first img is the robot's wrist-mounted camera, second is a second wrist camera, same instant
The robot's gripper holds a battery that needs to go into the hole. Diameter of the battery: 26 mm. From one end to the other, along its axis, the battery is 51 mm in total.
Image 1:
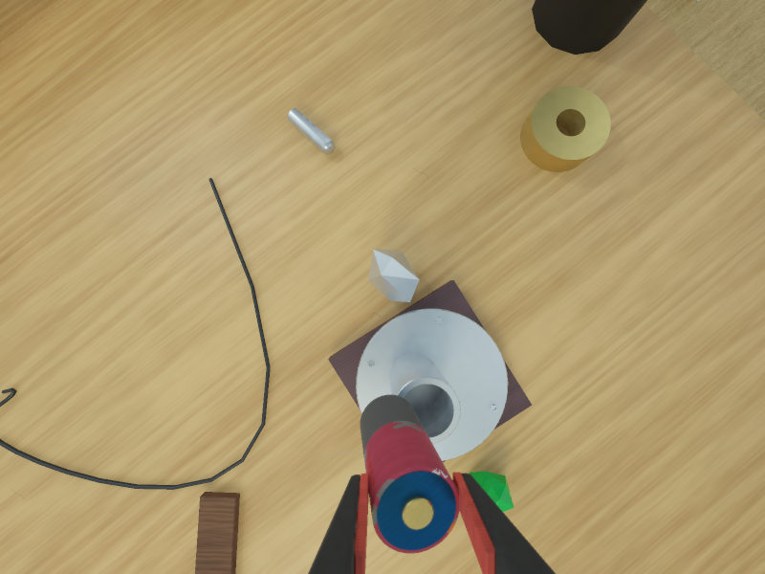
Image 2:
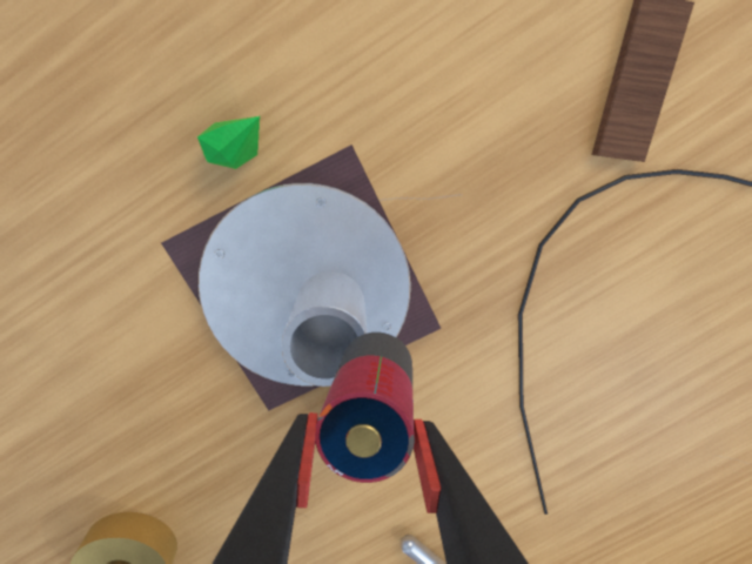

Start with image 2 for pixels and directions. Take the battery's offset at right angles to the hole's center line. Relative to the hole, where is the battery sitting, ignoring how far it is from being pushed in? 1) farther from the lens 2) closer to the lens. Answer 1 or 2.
1

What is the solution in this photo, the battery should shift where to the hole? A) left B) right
A

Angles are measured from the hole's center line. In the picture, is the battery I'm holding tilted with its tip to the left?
No

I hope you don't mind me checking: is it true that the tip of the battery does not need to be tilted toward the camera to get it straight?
No

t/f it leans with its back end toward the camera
true
